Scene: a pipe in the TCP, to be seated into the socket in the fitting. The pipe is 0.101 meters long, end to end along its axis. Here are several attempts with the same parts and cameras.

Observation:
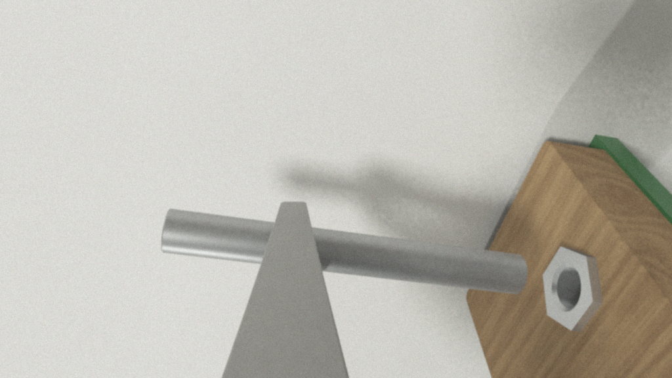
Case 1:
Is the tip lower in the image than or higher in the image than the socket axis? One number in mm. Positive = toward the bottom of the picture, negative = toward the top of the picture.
-2
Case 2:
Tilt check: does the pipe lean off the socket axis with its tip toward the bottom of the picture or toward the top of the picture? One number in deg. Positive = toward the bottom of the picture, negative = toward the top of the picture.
0.3
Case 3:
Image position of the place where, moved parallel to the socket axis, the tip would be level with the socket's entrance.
[570, 280]
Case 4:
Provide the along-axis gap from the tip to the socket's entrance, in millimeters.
18 mm

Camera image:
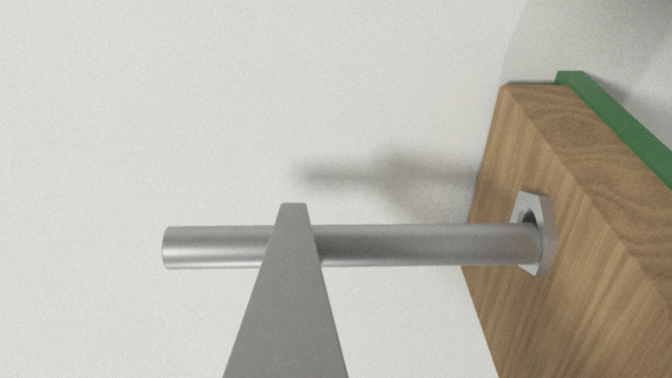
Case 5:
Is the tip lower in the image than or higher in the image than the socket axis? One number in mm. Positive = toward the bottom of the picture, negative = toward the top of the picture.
3
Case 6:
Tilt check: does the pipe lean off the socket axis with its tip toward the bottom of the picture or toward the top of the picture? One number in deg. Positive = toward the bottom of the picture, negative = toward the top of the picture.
0.0
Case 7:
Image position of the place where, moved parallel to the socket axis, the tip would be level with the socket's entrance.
[532, 243]
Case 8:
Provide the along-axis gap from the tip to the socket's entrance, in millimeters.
0 mm

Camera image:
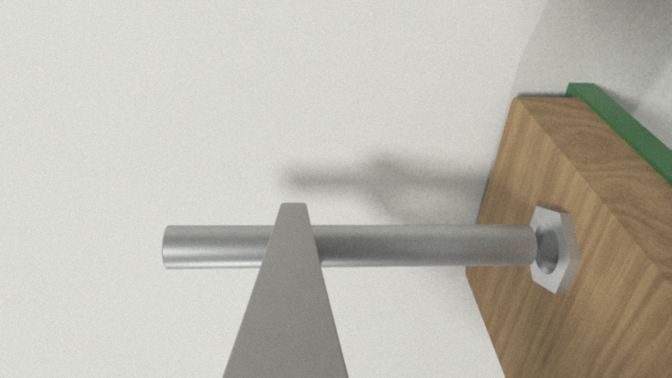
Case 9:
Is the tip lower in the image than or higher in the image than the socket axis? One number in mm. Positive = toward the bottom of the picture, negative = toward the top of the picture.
-1
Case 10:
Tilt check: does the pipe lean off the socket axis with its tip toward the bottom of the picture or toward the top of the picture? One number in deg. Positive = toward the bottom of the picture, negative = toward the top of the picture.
0.5
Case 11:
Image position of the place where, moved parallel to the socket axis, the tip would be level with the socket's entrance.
[542, 244]
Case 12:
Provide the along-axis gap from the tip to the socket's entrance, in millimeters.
5 mm

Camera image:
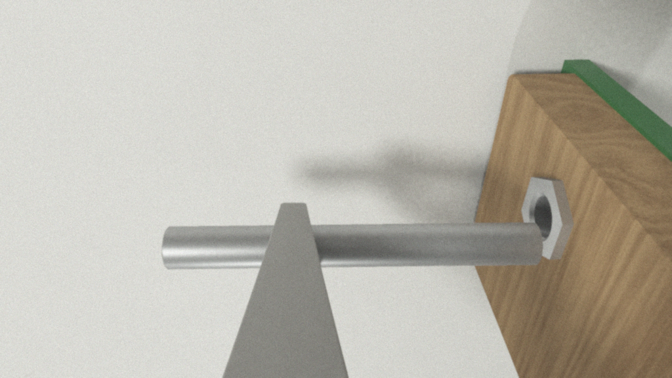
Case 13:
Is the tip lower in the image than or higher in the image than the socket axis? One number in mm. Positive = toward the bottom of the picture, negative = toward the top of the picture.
8
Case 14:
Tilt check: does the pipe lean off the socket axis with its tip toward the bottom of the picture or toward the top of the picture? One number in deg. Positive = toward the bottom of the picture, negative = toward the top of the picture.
1.1
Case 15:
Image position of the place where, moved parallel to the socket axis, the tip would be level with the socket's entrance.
[555, 242]
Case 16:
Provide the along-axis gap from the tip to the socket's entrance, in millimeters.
6 mm
